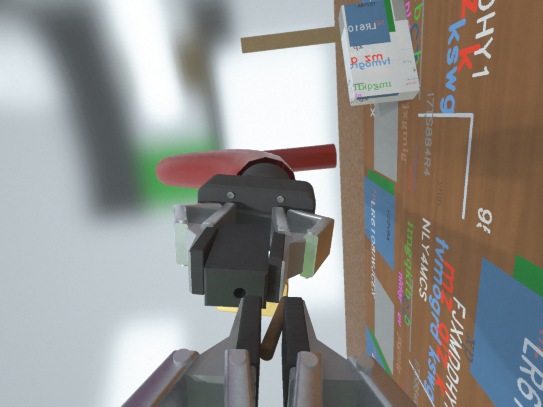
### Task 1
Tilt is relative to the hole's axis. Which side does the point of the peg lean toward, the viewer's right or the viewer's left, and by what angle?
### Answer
The viewer's right, 14°
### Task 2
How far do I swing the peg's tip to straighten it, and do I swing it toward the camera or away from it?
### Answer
10°, toward the camera
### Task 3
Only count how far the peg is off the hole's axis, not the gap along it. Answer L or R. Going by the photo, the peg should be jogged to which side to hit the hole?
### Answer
L
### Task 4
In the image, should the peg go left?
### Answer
Yes
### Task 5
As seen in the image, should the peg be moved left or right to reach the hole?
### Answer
Left
